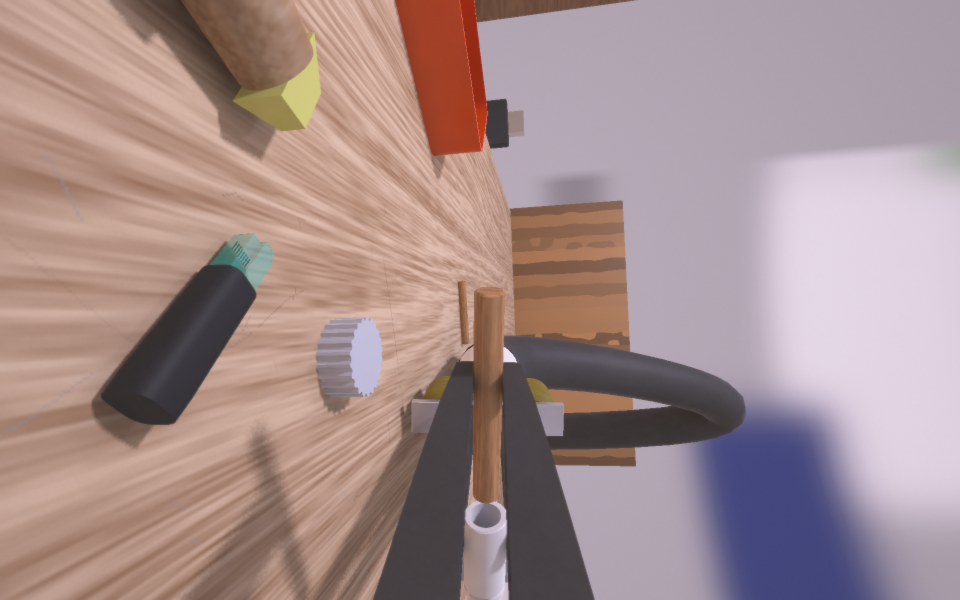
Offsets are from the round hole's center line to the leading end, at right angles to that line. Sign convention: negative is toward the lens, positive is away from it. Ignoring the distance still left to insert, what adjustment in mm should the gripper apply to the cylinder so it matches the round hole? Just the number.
2.1

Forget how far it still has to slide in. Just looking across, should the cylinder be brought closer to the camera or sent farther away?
farther away
